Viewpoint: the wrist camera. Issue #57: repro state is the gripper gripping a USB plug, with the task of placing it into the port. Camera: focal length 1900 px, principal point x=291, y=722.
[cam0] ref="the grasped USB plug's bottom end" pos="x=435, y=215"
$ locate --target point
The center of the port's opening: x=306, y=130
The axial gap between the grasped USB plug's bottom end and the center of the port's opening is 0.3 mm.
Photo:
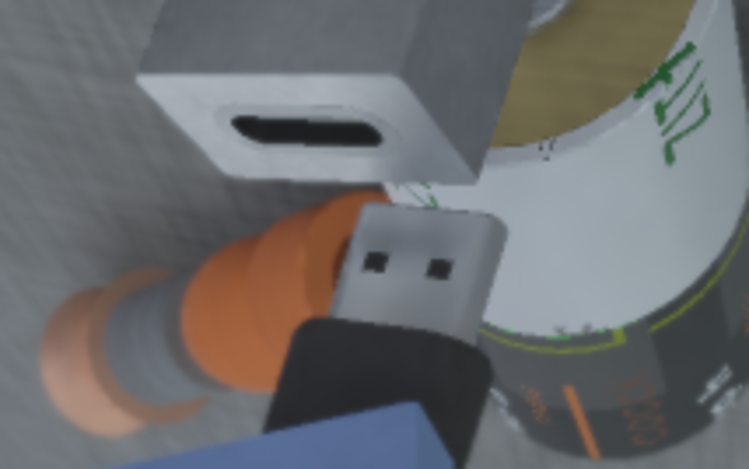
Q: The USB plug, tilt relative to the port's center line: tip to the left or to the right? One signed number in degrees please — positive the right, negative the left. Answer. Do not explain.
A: -1
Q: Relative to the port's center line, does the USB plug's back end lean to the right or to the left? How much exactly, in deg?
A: right, 1°
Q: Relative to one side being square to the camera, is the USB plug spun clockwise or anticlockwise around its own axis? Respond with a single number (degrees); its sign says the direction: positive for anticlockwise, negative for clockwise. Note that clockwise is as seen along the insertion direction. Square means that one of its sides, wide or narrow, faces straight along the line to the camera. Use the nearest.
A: +30
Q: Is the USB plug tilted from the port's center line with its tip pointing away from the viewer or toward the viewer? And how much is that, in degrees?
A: toward, 3°
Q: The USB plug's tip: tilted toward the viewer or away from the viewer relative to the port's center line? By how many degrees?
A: toward, 3°
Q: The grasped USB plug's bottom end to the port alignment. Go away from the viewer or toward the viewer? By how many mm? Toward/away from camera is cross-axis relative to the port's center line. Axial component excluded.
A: toward, 4 mm
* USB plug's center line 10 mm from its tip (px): x=378, y=399
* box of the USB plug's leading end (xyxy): [363, 199, 511, 232]
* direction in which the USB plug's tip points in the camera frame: [0.30, -0.95, 0.10]
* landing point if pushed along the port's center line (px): x=437, y=211
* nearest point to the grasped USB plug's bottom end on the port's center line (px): x=304, y=135
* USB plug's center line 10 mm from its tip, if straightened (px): x=377, y=395
